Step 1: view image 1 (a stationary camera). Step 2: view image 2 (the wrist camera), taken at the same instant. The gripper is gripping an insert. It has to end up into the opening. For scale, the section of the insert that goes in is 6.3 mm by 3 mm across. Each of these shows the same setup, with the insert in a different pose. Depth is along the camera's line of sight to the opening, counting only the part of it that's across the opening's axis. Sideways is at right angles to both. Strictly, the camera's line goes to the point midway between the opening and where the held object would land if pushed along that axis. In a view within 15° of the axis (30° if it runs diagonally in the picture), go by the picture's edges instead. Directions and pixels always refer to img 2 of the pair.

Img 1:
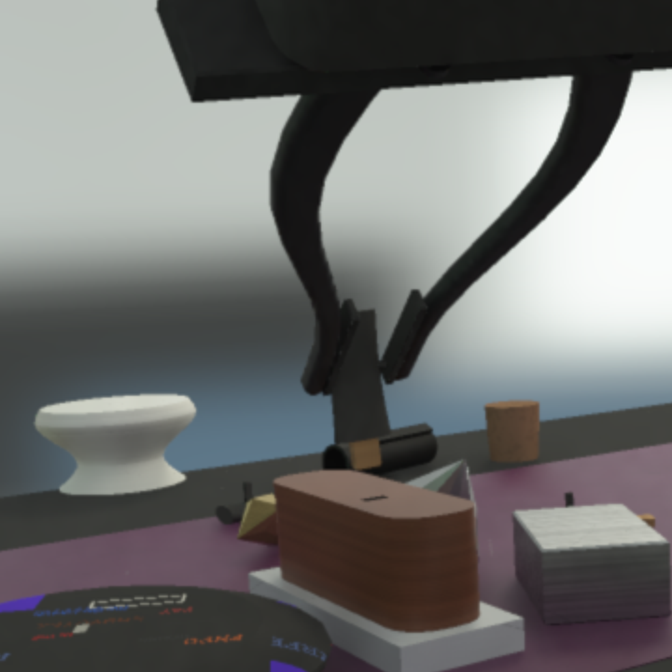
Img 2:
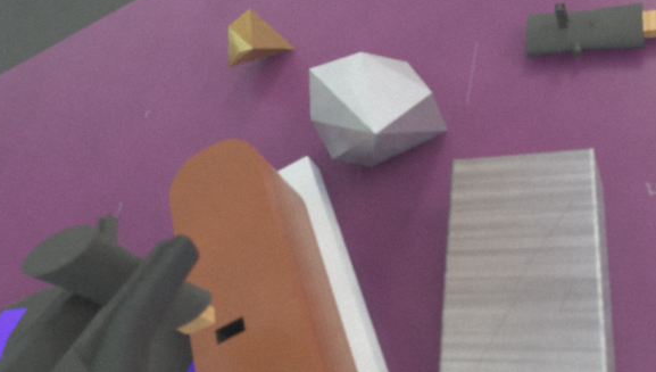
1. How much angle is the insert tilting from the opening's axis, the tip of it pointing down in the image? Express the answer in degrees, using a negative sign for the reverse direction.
-2
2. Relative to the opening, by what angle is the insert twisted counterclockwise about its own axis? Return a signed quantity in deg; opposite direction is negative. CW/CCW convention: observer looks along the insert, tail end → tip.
-8
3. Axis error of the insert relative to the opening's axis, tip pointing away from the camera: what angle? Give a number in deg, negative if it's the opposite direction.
-3
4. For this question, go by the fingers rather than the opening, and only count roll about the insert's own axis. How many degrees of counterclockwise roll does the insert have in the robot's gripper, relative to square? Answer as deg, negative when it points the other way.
-3

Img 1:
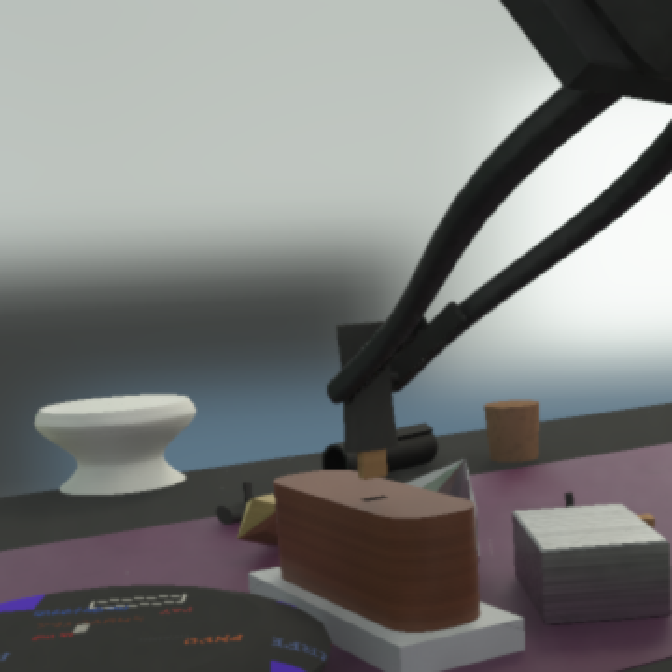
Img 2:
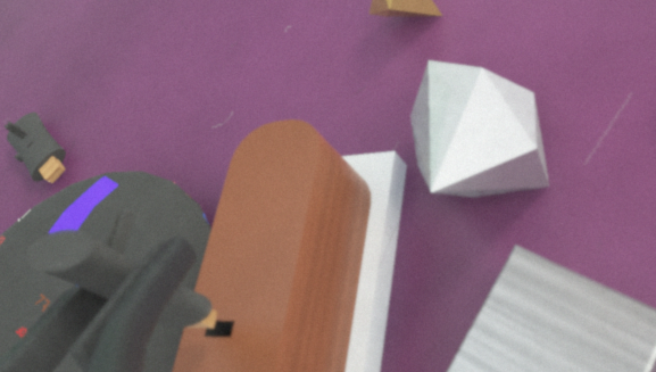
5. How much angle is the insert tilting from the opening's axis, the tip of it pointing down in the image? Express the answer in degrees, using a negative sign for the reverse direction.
0
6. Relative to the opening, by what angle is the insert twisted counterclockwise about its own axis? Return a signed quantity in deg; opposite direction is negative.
0
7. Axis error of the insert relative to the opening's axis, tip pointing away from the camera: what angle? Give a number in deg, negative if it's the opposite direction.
0
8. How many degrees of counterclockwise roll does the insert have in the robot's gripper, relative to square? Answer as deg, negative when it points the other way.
-23

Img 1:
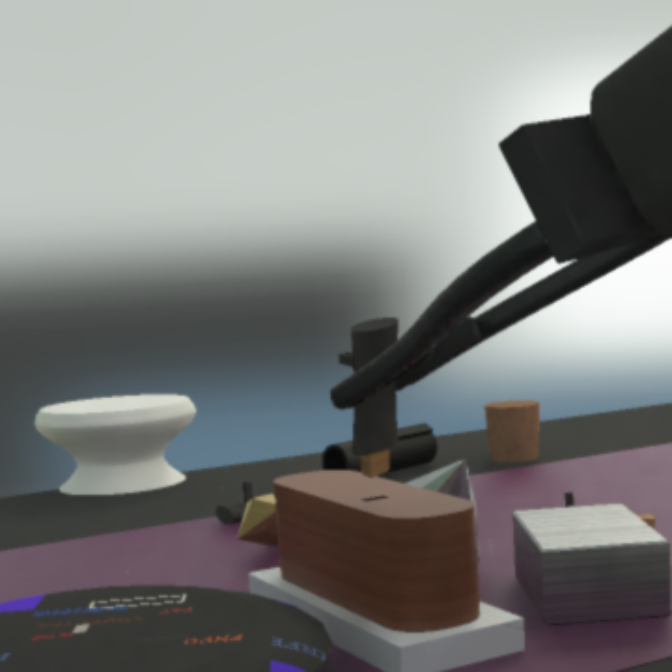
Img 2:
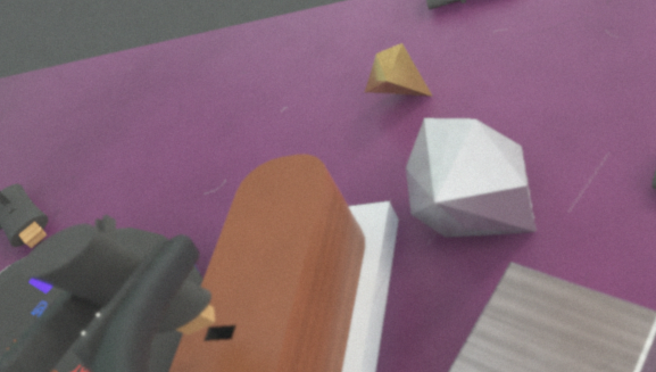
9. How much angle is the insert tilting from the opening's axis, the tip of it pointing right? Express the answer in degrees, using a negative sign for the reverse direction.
13
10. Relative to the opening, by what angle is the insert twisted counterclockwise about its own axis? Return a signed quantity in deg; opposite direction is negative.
18
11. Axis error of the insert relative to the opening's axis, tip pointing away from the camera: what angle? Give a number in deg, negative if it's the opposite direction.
6
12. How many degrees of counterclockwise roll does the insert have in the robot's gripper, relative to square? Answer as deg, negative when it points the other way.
0
